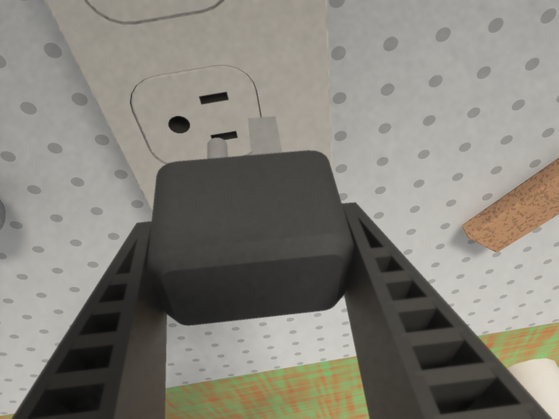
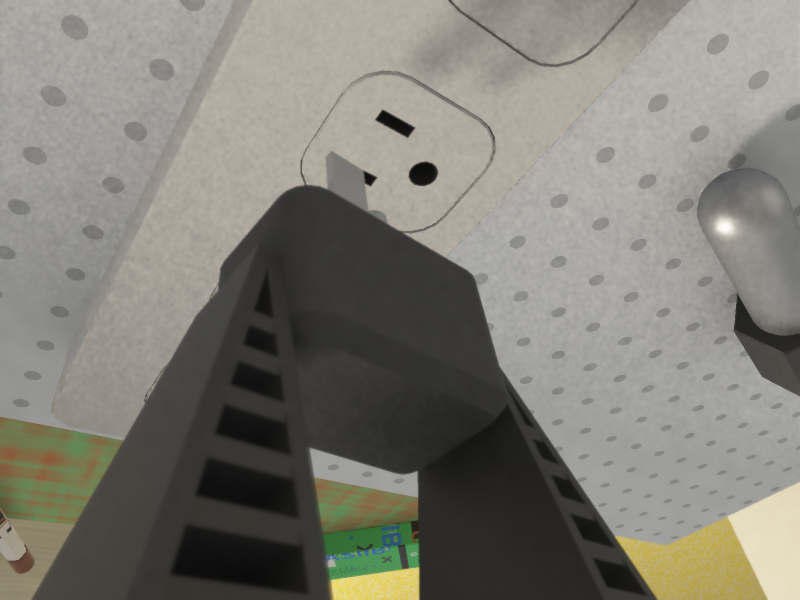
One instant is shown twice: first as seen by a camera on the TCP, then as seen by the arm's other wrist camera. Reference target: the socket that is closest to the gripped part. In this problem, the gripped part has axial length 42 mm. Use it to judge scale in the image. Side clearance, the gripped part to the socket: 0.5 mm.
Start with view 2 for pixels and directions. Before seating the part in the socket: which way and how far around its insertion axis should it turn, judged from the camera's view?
counterclockwise 6°

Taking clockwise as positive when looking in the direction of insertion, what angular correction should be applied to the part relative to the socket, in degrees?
-6°

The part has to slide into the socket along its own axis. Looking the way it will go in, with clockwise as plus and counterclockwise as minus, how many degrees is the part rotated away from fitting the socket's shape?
+6°

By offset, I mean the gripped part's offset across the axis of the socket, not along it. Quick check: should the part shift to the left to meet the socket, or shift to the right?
It should shift to the right.

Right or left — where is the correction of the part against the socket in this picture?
Right

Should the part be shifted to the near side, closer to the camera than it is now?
No

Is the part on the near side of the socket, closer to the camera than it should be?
Yes
